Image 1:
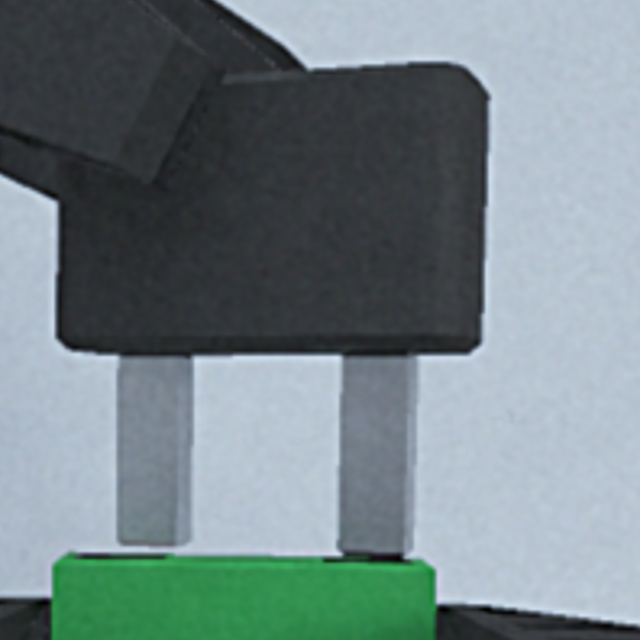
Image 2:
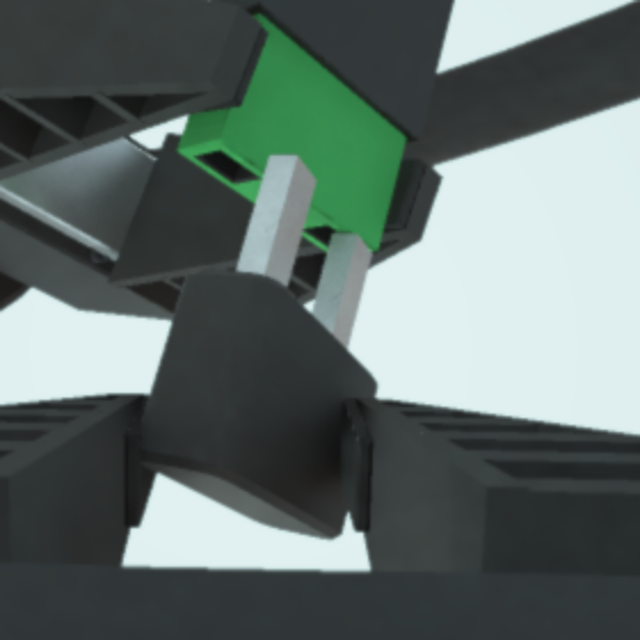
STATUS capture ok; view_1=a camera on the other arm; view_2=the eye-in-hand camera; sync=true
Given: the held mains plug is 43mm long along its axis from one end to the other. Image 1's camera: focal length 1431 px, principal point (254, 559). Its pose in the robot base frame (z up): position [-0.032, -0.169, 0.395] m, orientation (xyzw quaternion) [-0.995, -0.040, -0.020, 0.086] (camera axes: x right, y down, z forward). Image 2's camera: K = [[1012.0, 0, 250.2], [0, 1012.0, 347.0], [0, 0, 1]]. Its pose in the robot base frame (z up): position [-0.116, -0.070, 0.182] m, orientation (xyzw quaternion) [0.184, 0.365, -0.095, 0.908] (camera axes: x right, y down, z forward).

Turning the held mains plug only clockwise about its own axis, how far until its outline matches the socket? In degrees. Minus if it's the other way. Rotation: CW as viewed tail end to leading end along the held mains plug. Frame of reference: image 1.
-19

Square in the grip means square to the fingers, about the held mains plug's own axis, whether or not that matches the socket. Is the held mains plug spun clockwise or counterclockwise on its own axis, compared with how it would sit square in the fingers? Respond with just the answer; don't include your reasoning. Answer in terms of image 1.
Counterclockwise

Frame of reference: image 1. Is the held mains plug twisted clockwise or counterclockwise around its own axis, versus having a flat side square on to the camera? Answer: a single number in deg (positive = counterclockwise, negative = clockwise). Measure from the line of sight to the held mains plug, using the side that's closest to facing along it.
-18

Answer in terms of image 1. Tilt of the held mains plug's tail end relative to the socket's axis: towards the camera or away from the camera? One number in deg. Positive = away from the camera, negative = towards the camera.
0

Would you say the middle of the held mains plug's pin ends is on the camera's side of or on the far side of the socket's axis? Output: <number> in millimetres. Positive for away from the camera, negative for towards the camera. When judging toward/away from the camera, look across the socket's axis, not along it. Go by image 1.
7.2

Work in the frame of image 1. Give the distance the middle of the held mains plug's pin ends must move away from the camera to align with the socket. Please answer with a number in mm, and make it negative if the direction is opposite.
-7.2

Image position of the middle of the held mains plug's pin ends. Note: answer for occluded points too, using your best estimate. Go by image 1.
(261, 550)

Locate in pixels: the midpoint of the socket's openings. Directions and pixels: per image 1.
(244, 558)

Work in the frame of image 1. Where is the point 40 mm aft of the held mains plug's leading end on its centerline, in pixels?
(269, 117)

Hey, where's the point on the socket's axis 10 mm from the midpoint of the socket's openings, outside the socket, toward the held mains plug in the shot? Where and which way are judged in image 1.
(246, 446)

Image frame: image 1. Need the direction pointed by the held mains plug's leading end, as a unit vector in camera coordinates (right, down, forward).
[-0.02, 1.00, 0.09]

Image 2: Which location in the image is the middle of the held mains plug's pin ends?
(325, 205)

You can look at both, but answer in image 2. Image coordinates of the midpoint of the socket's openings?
(281, 205)

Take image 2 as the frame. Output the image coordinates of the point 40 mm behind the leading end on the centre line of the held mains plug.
(249, 485)

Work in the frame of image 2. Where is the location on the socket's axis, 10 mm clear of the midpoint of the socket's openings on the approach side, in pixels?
(263, 269)

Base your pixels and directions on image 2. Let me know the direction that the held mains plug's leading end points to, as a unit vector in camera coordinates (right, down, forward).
[0.26, -0.93, 0.26]

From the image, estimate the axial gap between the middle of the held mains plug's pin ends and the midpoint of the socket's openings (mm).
0.1 mm

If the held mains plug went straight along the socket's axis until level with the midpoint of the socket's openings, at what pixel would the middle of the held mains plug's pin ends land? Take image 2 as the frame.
(326, 204)

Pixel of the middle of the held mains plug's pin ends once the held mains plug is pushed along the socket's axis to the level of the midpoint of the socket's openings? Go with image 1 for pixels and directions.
(261, 552)

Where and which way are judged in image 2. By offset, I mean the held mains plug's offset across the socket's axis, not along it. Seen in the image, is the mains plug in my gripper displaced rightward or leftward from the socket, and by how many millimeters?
Rightward, 5.9 mm

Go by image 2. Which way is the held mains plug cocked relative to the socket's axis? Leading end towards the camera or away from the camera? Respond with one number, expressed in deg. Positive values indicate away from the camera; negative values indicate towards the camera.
0

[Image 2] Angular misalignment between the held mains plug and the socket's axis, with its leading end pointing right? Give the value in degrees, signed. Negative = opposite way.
0
